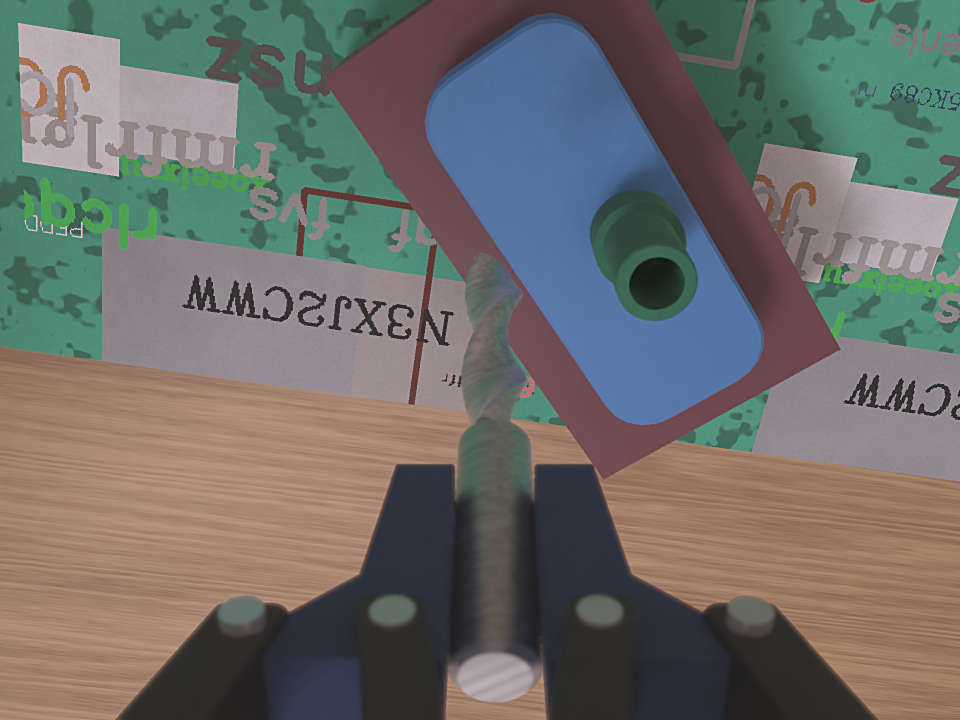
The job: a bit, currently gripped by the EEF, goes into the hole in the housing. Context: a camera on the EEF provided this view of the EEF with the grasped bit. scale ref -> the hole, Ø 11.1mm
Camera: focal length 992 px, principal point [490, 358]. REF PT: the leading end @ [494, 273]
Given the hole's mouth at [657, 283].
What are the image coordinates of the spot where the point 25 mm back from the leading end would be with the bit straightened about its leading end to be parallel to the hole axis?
[494, 322]
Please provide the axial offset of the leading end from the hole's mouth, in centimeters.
0.81
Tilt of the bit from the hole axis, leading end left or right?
right
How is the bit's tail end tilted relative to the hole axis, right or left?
left
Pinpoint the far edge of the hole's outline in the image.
[662, 309]
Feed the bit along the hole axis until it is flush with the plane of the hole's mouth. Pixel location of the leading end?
[493, 260]
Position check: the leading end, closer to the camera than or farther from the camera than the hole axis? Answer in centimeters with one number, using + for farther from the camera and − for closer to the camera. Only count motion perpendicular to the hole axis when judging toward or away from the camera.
-1.31
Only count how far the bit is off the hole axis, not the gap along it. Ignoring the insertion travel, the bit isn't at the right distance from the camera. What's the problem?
It's too close to the camera.
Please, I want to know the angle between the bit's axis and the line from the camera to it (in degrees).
29
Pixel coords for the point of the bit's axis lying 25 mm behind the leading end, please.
[494, 346]
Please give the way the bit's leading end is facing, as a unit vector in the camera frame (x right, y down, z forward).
[0.00, -0.56, 0.83]
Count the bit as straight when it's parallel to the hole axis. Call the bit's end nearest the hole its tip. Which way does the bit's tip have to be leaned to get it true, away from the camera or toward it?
Away
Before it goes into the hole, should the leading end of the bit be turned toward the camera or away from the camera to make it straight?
away
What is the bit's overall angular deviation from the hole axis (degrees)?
10
